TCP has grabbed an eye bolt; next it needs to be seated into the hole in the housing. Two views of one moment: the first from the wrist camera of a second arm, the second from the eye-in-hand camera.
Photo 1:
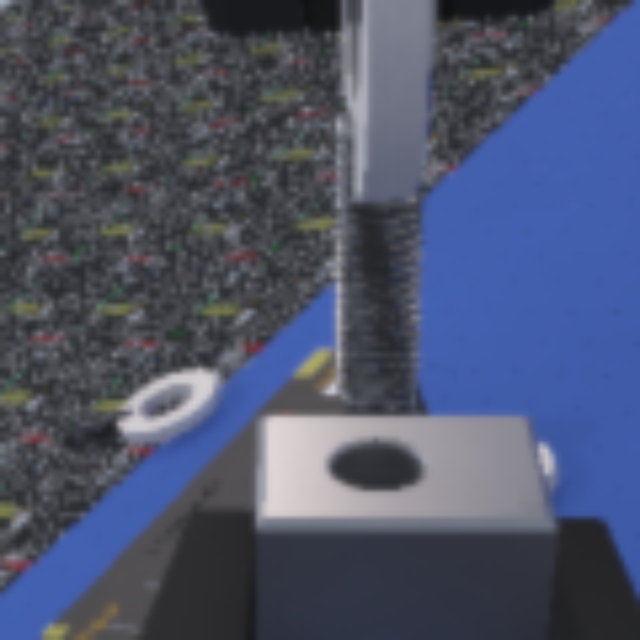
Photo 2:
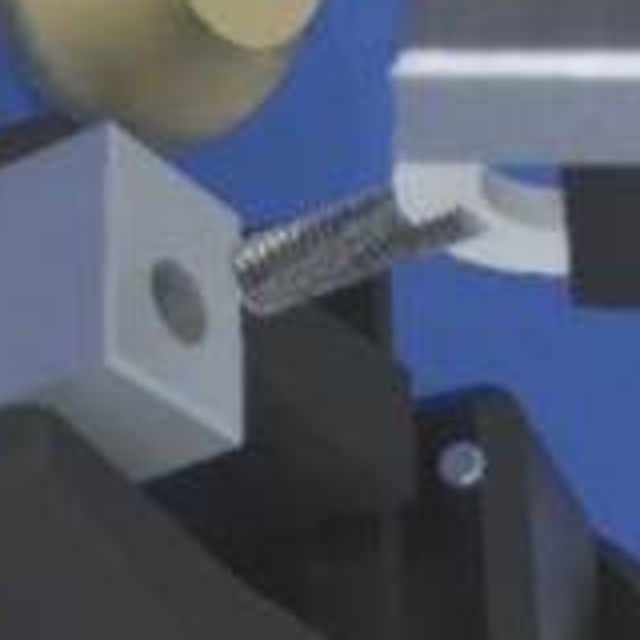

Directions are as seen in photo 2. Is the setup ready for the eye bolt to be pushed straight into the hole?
Yes. It's lined up and straight, so push it straight in.
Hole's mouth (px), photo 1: [378, 464]
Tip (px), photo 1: [376, 390]
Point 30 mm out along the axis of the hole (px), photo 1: [391, 48]
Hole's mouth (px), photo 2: [182, 300]
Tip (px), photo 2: [250, 278]
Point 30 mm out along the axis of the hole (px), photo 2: [521, 165]
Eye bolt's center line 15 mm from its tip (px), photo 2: [419, 215]
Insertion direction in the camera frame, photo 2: [-0.87, 0.29, 0.40]
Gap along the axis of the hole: 6 mm
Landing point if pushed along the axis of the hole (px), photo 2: [184, 305]
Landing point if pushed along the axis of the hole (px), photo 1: [374, 465]
